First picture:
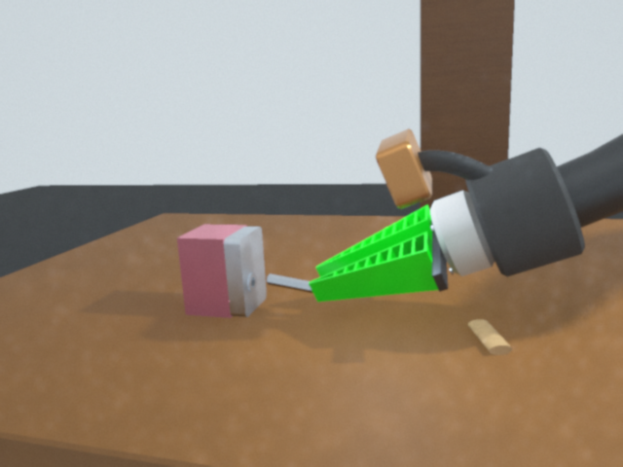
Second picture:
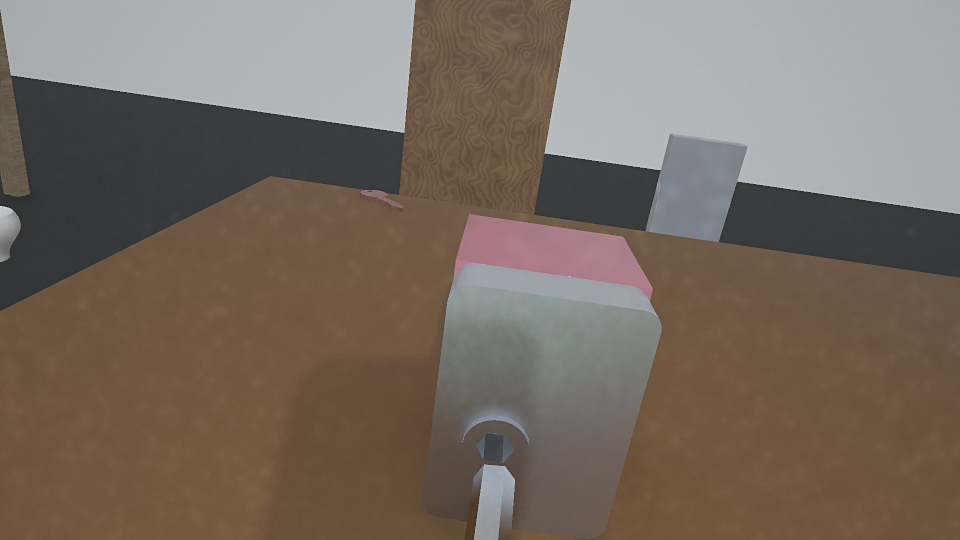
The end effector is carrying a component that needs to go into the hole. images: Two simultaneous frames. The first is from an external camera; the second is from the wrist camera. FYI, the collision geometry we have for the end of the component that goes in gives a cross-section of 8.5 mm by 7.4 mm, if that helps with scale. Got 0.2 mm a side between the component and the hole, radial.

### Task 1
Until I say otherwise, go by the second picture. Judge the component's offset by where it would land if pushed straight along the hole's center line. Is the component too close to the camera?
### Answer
Yes.

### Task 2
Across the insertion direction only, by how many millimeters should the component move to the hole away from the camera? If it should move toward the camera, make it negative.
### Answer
+3.3 mm

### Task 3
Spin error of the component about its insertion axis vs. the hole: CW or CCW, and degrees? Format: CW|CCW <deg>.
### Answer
CCW 7.6

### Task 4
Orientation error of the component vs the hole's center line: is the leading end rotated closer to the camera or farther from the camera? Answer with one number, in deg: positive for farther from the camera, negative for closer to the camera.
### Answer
-7.3

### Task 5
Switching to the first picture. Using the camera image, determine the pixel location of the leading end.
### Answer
[268, 279]

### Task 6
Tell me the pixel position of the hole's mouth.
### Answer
[253, 282]

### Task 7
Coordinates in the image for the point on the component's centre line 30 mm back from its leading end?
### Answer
[304, 286]

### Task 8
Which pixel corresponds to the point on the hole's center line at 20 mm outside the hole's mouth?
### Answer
[276, 283]

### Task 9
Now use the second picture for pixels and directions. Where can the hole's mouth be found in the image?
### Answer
[495, 448]

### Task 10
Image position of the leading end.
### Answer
[494, 476]

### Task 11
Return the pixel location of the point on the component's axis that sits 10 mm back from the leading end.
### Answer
[490, 517]

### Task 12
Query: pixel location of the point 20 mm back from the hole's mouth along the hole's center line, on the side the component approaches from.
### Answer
[491, 513]

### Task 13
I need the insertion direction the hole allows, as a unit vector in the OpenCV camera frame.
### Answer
[0.06, -0.36, 0.93]

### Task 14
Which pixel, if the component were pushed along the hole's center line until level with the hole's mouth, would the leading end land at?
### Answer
[496, 436]

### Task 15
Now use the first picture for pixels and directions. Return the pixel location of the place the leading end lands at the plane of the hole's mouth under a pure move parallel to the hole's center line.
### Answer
[252, 278]

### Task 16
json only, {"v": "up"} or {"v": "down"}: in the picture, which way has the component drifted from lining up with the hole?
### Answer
{"v": "up"}

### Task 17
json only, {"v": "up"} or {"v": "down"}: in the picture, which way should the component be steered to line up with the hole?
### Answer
{"v": "down"}
